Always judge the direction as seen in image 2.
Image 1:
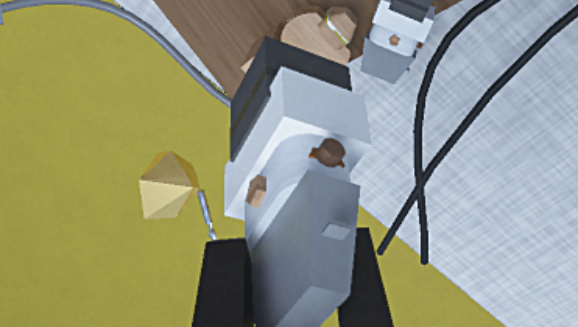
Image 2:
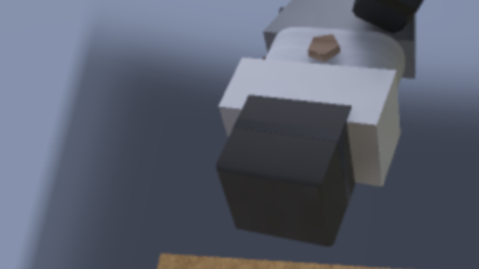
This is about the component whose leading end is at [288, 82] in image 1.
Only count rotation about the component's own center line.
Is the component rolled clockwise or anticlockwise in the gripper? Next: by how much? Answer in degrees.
anticlockwise, 30°
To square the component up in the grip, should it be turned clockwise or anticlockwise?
clockwise
